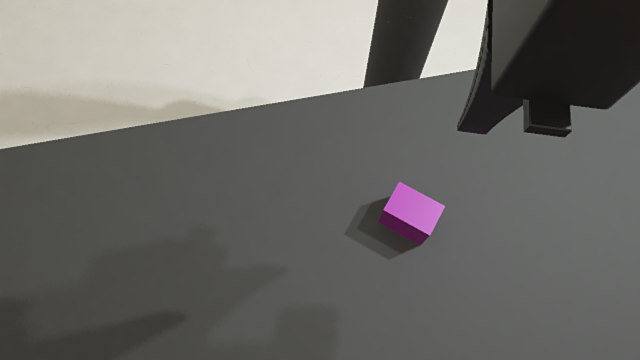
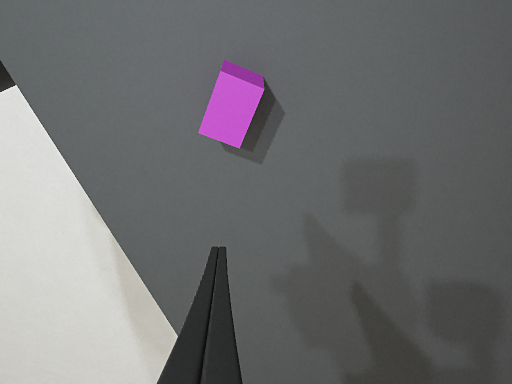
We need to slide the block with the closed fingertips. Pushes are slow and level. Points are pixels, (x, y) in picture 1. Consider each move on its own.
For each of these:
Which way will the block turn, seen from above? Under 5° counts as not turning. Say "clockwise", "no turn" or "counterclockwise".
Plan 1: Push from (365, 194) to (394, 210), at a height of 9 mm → no turn
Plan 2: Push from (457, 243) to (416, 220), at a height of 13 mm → no turn
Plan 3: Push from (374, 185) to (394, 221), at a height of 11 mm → counterclockwise
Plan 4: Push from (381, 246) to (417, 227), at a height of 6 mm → counterclockwise
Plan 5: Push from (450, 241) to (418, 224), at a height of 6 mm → no turn
